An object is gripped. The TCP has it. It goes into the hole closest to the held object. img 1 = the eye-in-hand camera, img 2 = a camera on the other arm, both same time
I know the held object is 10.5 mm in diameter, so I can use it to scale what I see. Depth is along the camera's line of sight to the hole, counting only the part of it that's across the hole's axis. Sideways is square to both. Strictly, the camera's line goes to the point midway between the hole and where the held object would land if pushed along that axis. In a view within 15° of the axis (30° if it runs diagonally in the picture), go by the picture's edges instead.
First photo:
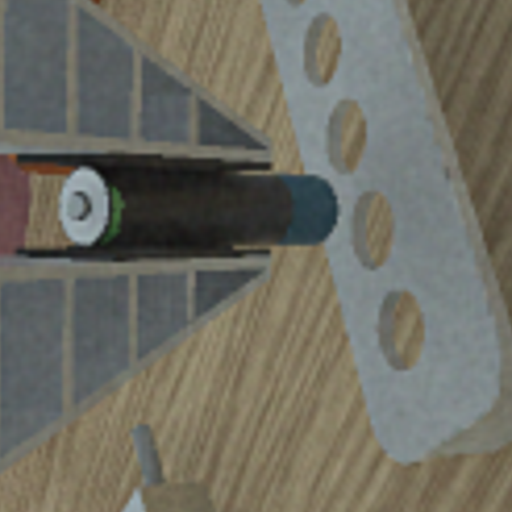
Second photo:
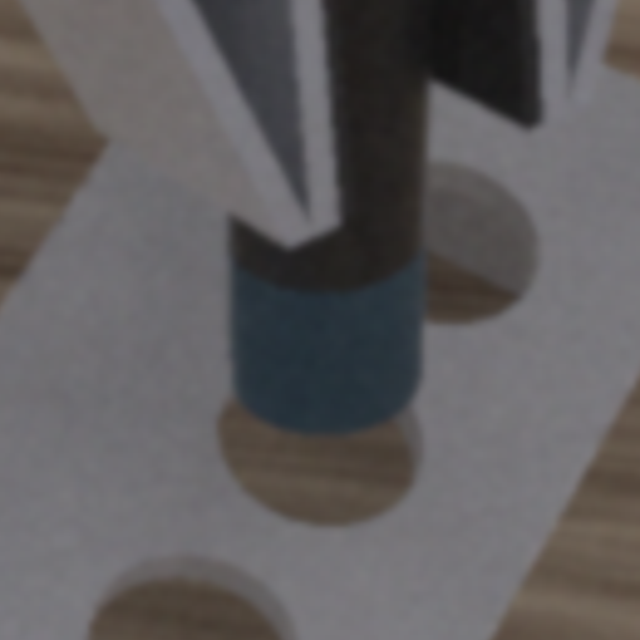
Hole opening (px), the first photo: (371, 229)
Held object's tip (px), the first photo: (312, 210)
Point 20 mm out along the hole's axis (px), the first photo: (253, 228)
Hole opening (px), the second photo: (320, 437)
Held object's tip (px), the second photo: (326, 379)
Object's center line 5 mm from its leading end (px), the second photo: (326, 309)
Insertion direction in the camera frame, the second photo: [-0.02, 0.45, 0.89]
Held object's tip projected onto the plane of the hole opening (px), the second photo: (291, 470)
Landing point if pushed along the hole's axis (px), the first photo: (368, 211)
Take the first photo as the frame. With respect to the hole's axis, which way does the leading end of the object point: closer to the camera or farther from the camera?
Farther
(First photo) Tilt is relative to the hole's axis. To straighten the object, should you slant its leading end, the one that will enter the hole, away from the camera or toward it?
toward
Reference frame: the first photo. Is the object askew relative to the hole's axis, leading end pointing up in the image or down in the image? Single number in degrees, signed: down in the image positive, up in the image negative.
0
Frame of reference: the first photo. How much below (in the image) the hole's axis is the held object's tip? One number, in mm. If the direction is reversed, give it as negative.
-2.8
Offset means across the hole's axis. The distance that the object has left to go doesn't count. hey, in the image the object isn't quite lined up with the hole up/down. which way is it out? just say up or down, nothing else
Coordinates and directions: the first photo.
up
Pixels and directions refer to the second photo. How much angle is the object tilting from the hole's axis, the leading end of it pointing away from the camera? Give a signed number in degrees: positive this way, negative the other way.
-12
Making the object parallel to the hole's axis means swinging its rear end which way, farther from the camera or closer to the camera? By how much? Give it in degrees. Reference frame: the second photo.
Closer, 12°
